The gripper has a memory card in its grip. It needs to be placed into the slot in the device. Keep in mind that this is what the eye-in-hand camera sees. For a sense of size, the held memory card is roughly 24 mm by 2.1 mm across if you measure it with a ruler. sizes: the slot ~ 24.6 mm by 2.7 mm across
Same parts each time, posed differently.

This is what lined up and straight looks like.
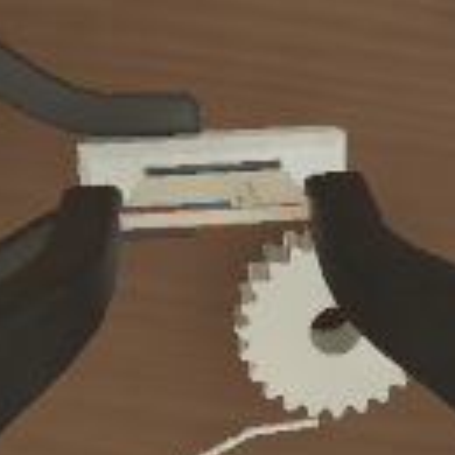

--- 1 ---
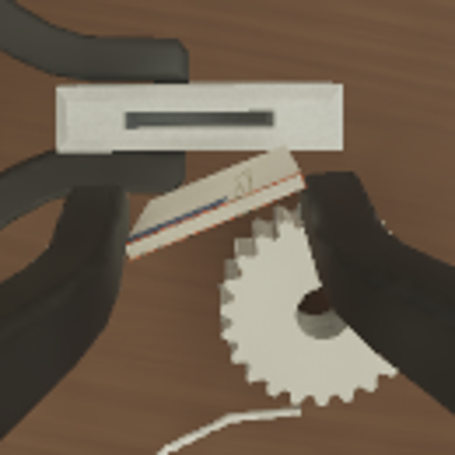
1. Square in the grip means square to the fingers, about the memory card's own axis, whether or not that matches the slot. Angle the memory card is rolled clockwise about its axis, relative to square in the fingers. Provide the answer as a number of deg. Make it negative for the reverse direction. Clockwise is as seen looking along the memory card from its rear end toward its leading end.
-20
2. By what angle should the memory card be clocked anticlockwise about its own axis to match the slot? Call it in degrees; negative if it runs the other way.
-23
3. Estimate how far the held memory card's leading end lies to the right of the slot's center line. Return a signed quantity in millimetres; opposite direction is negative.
3
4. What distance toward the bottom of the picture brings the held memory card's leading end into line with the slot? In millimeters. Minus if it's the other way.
-10
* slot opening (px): (198, 119)

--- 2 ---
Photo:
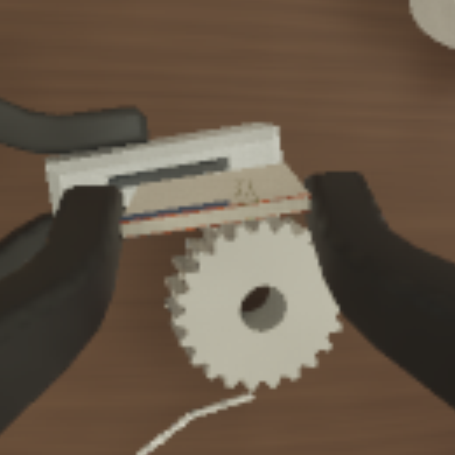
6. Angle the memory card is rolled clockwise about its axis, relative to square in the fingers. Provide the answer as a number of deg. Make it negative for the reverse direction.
-5
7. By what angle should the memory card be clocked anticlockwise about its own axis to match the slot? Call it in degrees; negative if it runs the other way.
-1
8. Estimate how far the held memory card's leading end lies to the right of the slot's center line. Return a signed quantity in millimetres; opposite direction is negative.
2
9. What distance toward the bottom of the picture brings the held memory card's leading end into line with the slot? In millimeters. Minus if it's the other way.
2
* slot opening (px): (169, 173)

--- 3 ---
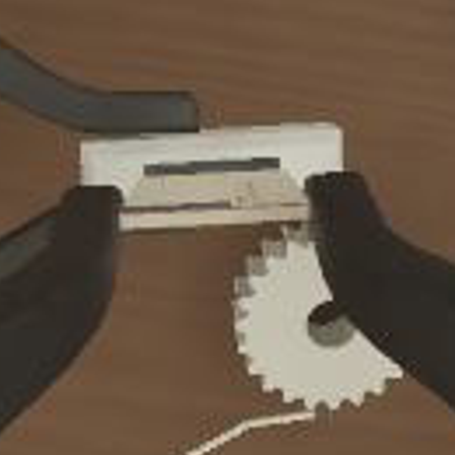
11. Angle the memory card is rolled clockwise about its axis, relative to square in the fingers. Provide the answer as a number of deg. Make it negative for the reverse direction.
0
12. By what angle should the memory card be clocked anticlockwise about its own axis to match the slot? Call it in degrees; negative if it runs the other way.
0
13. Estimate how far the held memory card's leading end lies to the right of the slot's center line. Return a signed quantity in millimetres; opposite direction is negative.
0
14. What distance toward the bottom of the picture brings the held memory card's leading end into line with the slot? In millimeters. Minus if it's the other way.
0
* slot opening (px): (212, 168)

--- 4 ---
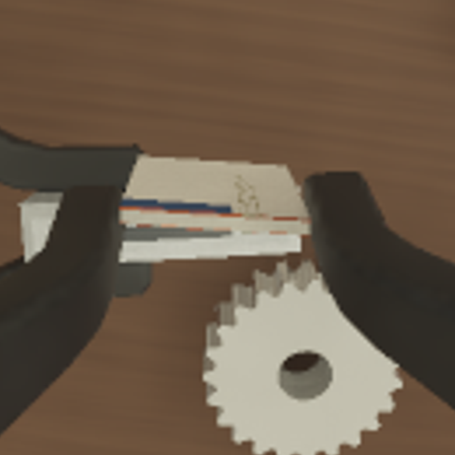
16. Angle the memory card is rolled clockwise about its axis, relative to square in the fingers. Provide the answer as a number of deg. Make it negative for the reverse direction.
7
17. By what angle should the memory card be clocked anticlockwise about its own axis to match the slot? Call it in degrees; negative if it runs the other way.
7
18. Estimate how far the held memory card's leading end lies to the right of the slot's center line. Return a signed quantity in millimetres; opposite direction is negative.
9
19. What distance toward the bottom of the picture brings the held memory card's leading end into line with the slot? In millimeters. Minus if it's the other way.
11
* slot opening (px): (159, 232)

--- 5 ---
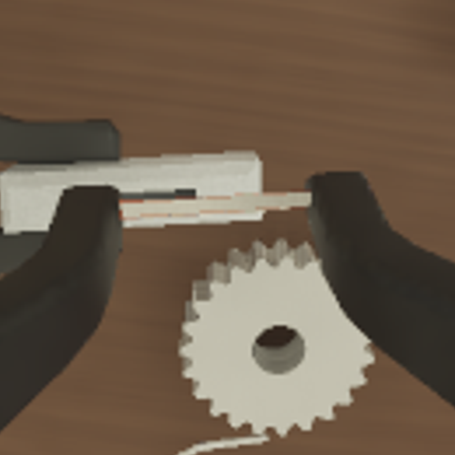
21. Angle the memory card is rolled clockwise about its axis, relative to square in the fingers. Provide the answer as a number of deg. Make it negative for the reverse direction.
0
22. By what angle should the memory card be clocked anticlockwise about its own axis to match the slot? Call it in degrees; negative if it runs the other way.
0
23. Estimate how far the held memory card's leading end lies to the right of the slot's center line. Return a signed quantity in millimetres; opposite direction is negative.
14
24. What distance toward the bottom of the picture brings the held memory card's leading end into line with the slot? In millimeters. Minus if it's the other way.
1
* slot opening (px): (127, 200)

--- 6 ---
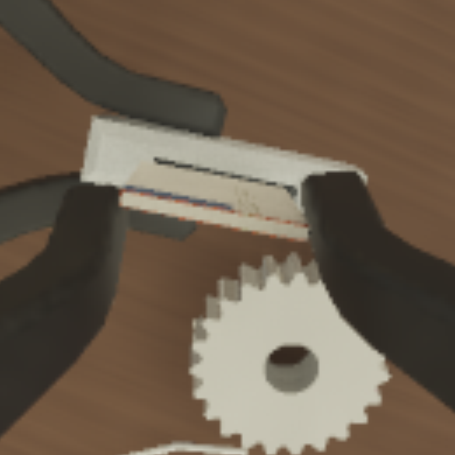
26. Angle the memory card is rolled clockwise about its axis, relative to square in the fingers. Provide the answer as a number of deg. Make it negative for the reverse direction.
14
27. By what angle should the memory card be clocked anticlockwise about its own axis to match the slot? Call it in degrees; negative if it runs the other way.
-1
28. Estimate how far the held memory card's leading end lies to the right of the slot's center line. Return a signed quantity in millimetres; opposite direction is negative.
-2
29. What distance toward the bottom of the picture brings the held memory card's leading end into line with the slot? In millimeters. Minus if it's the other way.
0
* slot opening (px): (224, 180)

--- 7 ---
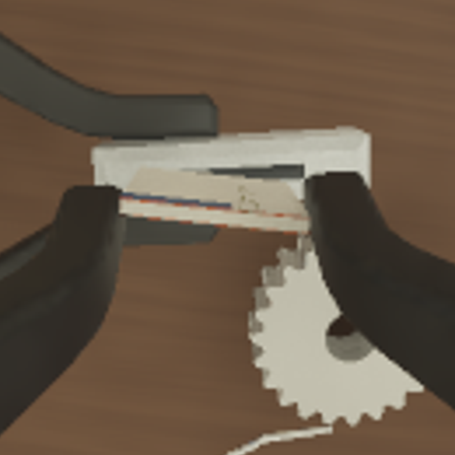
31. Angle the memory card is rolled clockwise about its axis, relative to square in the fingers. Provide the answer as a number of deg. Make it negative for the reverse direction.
9
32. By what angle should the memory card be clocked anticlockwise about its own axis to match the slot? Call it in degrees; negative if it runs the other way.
9
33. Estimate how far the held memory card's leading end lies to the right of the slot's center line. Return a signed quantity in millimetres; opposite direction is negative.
-3
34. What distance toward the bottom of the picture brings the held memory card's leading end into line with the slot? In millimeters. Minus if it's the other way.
0
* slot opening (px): (233, 175)
